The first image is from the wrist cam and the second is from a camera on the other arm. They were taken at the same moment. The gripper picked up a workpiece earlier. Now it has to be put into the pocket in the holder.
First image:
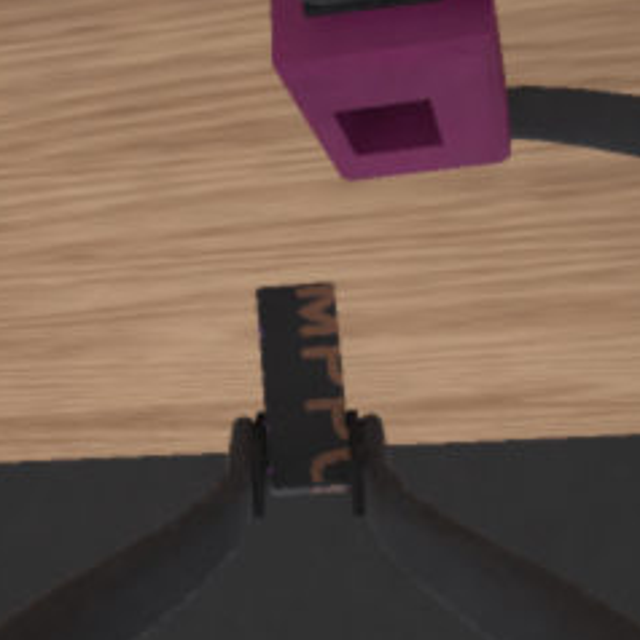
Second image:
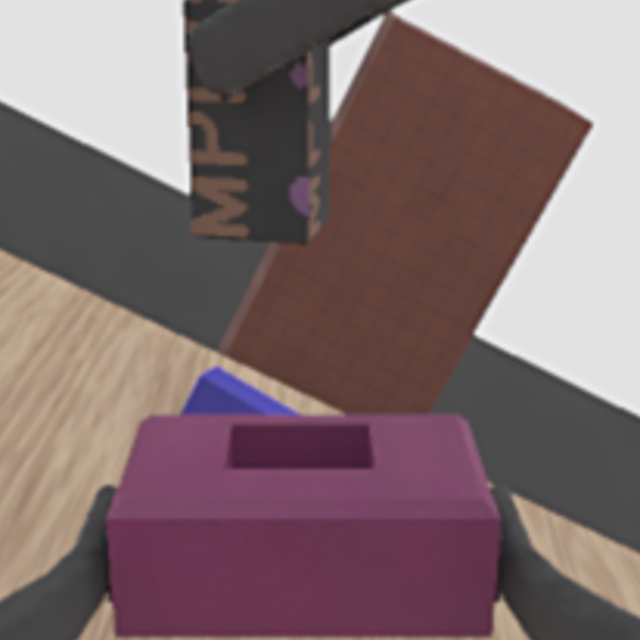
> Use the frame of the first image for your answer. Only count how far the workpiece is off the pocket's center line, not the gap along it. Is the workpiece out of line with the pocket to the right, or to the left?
left
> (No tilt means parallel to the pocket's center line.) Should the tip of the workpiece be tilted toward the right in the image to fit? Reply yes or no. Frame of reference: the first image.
yes
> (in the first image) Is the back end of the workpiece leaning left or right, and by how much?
Right, 3°
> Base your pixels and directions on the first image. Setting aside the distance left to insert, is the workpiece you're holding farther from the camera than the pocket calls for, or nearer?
Farther
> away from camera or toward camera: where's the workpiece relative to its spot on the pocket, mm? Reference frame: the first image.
away from camera, 7.6 mm
